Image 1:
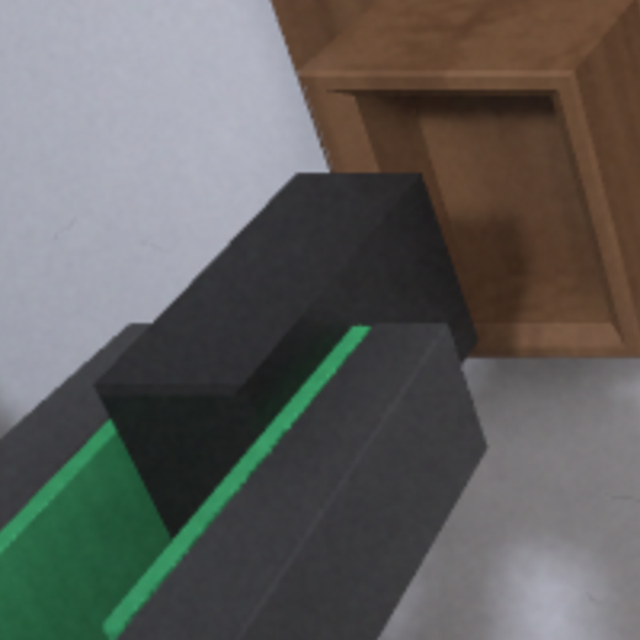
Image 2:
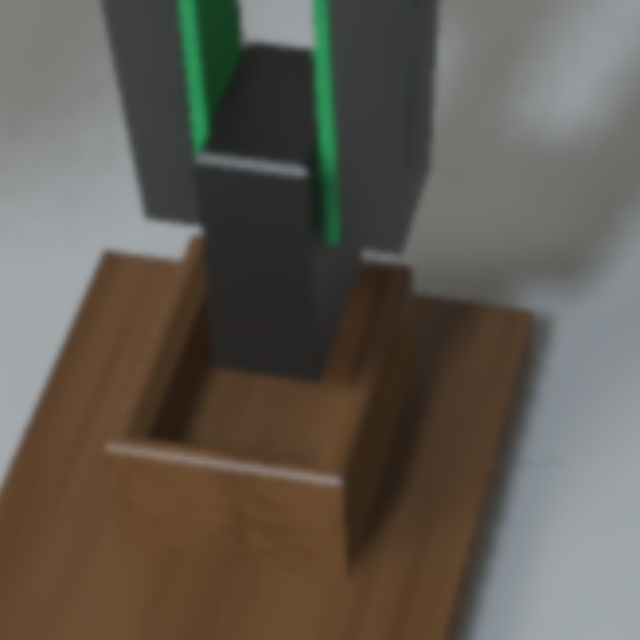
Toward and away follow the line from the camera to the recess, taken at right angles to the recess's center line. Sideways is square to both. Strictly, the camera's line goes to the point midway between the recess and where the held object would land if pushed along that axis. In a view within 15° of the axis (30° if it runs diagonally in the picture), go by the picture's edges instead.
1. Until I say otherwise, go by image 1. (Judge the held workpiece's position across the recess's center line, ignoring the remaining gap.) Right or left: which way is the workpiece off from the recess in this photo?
It's off to the left.
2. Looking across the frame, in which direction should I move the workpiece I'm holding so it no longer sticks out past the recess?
To the right.
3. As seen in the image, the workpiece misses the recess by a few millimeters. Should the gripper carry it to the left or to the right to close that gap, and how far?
To the right, 4 mm
